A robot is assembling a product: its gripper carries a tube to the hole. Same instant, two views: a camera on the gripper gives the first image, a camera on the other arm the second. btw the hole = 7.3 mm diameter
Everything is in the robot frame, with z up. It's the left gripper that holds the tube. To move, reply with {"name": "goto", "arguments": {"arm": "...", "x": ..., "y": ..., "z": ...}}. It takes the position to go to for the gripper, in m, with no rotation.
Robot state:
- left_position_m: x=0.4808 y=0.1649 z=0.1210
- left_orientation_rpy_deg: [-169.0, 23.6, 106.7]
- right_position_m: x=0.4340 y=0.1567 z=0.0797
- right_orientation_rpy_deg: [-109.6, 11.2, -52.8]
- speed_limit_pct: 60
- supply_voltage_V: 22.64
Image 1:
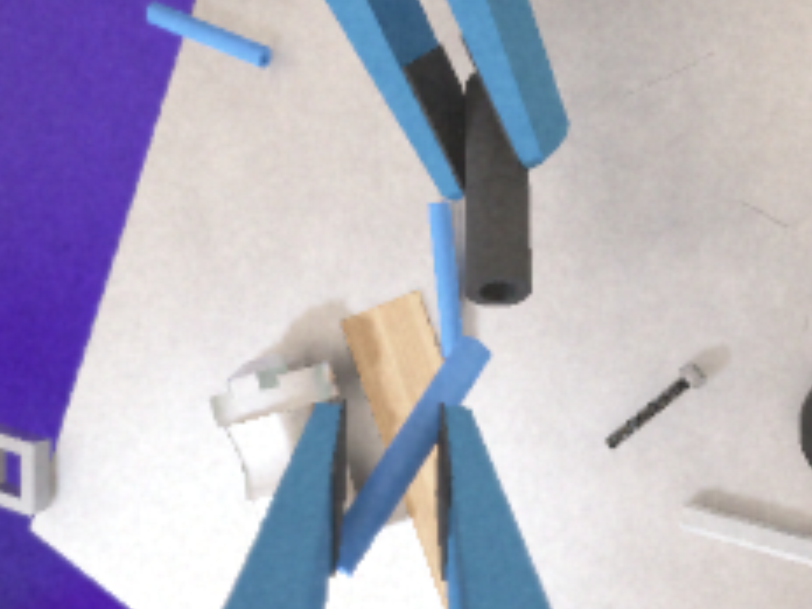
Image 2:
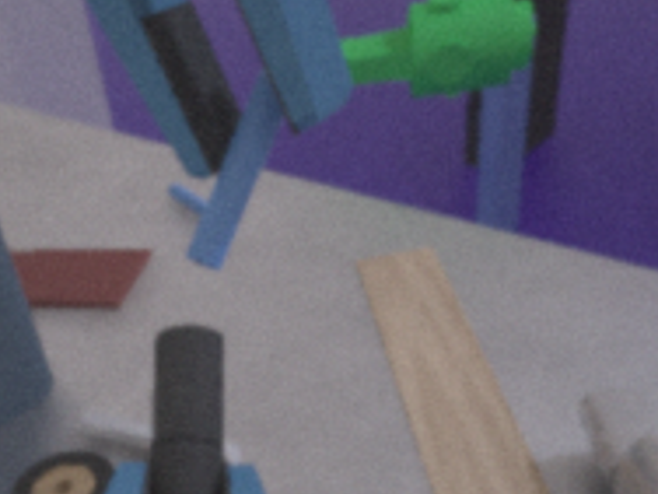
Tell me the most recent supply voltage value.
22.64 V

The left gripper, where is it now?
x=0.4808 y=0.1649 z=0.1210
